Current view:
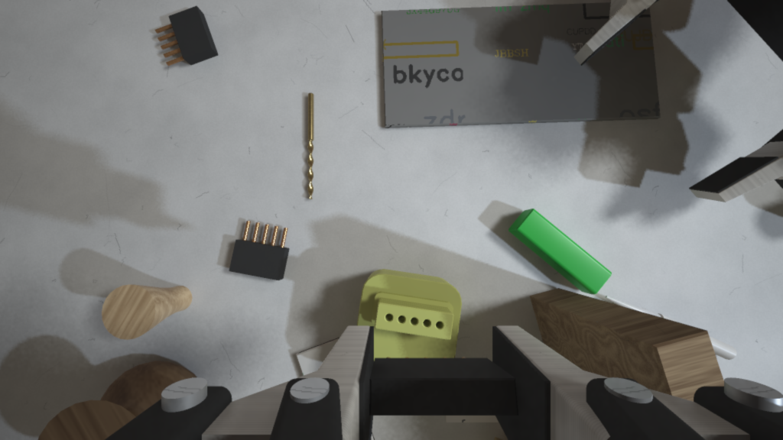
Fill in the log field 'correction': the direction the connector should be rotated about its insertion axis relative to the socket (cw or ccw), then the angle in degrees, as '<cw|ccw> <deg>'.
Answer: cw 8
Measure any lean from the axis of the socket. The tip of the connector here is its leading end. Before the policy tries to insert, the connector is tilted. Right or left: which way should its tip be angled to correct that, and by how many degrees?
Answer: Right, 3 degrees
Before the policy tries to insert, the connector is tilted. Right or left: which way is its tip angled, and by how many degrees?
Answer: Left, 3 degrees
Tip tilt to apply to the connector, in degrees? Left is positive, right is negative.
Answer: -3°
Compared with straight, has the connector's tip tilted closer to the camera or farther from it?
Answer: Farther from the camera.
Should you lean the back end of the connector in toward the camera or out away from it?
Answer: away
